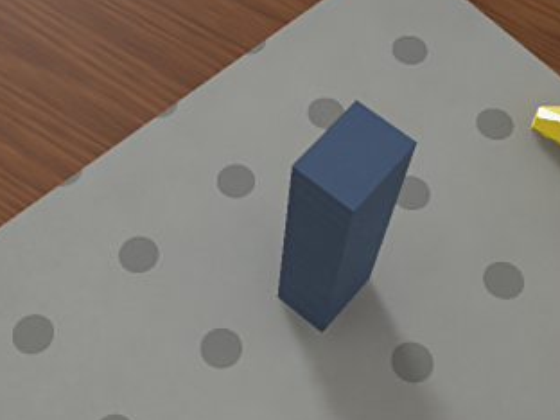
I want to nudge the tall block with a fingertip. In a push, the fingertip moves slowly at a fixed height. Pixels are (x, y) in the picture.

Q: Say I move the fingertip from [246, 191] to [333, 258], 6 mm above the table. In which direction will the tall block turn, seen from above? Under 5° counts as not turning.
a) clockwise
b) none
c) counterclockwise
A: a
